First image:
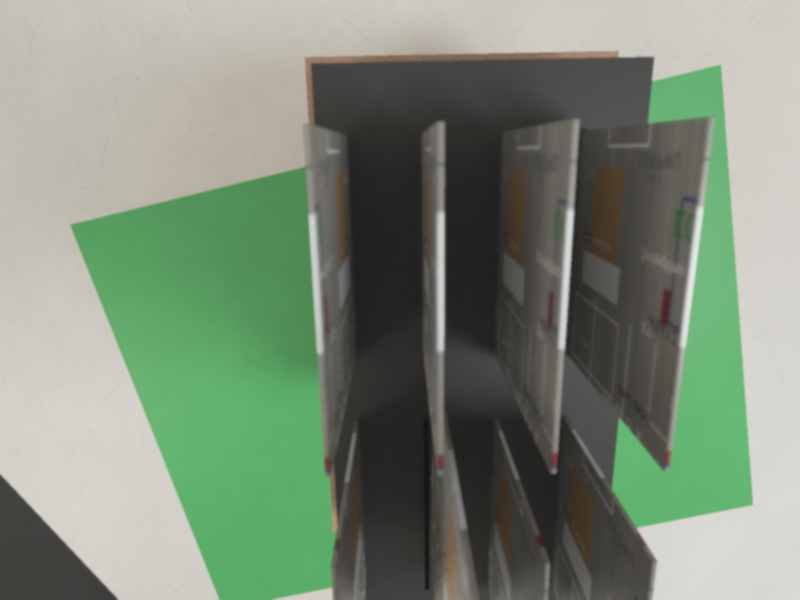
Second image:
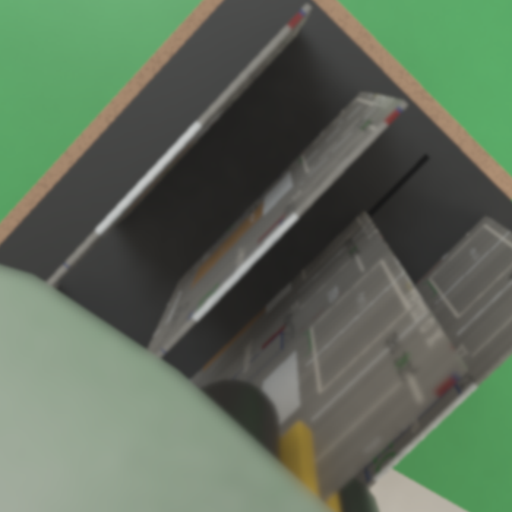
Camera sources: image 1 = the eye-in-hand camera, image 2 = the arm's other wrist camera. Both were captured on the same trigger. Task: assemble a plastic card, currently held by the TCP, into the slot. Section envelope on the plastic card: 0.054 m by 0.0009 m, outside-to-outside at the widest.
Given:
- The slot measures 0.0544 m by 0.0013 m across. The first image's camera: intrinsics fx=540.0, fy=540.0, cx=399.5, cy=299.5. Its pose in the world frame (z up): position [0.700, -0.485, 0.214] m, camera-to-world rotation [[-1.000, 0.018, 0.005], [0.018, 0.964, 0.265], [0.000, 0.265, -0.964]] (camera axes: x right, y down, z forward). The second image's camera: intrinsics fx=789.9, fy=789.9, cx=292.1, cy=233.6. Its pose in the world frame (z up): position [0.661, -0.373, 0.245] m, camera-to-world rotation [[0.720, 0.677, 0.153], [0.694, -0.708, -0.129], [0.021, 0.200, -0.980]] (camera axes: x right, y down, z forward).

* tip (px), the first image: [433, 458]
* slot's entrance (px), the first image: [426, 508]
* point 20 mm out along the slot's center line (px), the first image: [430, 561]
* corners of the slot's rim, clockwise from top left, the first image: [423, 422], [428, 421], [429, 586], [424, 587]
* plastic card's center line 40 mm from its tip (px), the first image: [446, 573]
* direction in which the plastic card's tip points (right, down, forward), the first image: [0.00, -0.27, 0.96]
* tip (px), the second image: [271, 303]
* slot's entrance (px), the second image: [333, 250]
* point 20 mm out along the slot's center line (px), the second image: [341, 275]
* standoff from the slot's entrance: 2 mm
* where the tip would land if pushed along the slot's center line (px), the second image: [271, 301]
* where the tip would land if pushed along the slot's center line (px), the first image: [433, 454]

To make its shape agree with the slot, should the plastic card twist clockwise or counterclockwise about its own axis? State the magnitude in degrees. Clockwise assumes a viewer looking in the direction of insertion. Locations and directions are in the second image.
counterclockwise, 1°

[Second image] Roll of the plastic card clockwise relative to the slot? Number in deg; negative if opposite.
1

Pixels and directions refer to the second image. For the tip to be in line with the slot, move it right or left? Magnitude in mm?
right, 13 mm

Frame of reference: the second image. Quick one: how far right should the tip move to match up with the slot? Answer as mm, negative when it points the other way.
13

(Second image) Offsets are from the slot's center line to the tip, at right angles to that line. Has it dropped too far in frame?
Yes

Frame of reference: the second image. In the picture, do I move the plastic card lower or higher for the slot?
Move it higher in the picture.

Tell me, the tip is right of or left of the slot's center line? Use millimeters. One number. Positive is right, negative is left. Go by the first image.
3

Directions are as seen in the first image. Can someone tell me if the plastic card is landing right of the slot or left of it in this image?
It's landing right of it.
